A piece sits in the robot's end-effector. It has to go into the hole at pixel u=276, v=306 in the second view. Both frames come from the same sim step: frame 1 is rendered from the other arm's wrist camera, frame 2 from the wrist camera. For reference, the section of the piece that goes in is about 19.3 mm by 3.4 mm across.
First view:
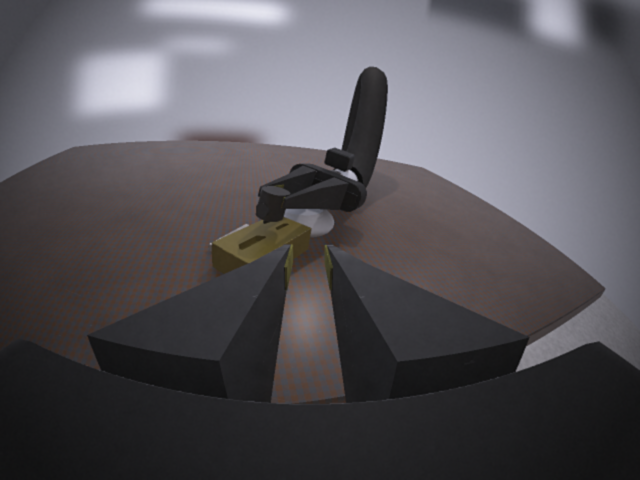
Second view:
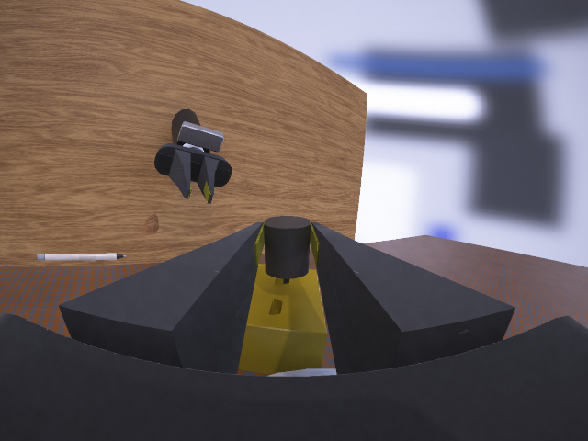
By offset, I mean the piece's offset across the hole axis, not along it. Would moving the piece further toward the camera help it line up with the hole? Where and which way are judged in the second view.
Yes
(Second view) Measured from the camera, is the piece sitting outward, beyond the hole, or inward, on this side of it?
Outward
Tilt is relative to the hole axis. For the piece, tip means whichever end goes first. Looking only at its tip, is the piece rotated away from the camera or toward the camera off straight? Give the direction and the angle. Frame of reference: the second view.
Away from the camera, 7°
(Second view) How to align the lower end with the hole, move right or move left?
Left
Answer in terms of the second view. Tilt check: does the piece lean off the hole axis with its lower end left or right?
Right
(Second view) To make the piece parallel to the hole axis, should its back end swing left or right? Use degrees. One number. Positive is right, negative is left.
5
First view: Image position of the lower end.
(268, 221)
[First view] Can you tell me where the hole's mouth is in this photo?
(281, 226)
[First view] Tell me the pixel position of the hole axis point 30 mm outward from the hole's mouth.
(284, 201)
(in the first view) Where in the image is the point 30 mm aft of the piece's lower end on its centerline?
(274, 195)
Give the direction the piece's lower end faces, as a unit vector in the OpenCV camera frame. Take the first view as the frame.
[-0.29, 0.87, 0.41]
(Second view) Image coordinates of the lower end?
(287, 277)
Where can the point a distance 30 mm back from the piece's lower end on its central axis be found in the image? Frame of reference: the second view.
(287, 229)
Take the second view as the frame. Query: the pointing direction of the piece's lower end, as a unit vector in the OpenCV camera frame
[-0.01, 0.98, 0.22]
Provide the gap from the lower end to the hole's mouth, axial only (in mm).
11 mm
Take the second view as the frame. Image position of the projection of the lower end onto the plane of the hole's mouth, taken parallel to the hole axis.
(285, 293)
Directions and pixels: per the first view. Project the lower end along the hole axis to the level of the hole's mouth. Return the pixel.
(267, 230)
